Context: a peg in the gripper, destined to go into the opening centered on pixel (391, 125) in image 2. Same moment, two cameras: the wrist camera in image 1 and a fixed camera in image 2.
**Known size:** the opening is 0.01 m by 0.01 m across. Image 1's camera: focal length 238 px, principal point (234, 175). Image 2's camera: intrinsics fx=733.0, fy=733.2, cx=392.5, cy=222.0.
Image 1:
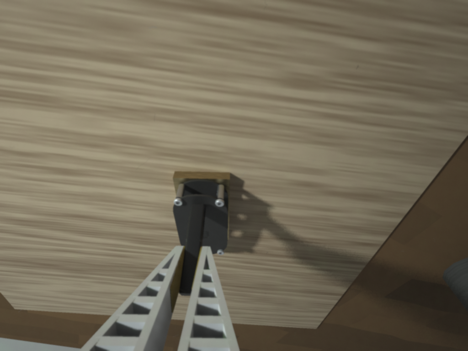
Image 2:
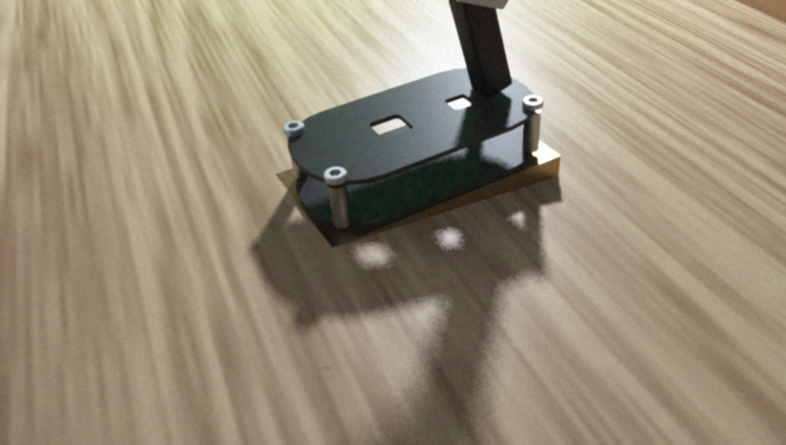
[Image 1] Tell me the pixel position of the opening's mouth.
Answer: (202, 234)
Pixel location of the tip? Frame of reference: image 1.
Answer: (198, 206)
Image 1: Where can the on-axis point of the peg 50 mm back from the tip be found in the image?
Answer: (189, 284)
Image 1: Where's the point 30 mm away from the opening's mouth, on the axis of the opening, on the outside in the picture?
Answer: (198, 271)
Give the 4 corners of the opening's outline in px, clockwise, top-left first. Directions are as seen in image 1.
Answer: (195, 230), (208, 231), (209, 238), (196, 238)
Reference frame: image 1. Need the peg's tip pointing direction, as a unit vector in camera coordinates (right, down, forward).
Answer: [0.02, -0.83, 0.56]
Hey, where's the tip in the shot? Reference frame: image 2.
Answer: (491, 85)
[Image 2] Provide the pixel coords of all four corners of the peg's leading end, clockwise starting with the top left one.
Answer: (469, 87), (495, 71), (514, 83), (488, 100)
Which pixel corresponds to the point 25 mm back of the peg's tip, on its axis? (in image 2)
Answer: (474, 14)
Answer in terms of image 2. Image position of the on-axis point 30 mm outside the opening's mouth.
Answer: (382, 27)
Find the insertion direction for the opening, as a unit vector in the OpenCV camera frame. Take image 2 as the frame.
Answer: [0.07, 0.77, 0.63]
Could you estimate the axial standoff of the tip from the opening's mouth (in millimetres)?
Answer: 1.3 mm
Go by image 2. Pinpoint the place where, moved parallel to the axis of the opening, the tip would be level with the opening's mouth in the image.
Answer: (491, 89)
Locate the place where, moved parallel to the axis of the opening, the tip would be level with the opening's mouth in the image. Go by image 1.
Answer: (198, 205)
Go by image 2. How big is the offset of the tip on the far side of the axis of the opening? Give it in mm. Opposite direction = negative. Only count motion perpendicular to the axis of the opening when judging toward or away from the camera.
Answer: 18.5
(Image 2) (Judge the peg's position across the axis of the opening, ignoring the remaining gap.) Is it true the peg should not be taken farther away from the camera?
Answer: Yes
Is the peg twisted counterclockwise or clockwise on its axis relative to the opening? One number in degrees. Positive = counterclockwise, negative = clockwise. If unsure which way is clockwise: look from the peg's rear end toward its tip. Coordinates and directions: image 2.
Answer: 0
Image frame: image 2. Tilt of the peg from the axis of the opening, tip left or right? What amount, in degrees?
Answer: right, 12 degrees
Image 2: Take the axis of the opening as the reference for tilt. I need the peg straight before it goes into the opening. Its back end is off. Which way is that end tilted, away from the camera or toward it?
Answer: Toward the camera.
